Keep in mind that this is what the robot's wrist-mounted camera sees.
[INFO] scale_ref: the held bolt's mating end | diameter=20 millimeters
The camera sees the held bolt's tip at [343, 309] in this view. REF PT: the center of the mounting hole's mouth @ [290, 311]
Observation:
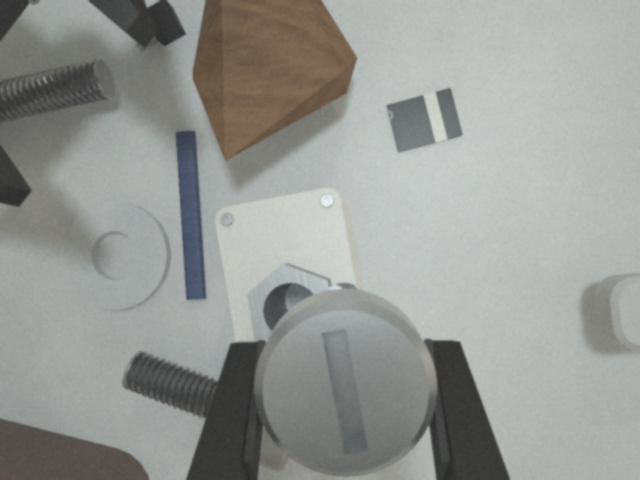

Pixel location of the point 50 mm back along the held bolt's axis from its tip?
[344, 347]

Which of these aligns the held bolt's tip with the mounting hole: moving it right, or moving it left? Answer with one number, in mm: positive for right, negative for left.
-21

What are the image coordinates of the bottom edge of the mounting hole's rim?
[290, 339]

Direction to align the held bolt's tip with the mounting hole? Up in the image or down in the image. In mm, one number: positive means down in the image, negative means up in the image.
2

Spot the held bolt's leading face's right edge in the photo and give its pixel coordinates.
[369, 309]

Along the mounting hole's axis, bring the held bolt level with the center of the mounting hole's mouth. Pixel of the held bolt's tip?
[345, 306]

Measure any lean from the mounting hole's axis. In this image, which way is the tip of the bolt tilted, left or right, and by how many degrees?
Left, 4 degrees

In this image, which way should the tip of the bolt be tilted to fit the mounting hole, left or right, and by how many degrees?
Right, 4 degrees

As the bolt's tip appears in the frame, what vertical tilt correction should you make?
Tip tilted down

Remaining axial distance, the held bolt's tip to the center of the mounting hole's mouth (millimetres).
Can't tell exactly from nearly end-on: roughly 6 to 28 mm. A side view would settle it.

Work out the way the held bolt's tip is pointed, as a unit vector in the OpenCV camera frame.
[0.04, -0.09, 1.00]

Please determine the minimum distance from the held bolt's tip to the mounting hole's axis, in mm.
21 mm

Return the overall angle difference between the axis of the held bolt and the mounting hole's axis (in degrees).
7°
